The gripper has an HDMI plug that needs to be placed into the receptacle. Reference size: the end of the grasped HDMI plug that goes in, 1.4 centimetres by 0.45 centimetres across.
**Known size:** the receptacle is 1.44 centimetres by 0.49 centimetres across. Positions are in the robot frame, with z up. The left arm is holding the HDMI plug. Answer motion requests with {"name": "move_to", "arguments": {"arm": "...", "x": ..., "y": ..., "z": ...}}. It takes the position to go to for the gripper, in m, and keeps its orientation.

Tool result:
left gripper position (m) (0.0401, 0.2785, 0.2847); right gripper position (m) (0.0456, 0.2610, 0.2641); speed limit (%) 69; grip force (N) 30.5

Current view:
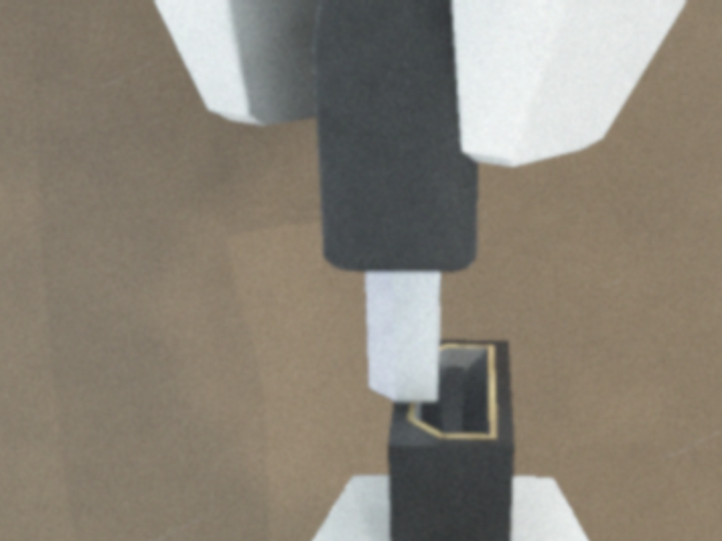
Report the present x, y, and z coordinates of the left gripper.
(0.0401, 0.2785, 0.2847)
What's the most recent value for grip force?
30.5 N
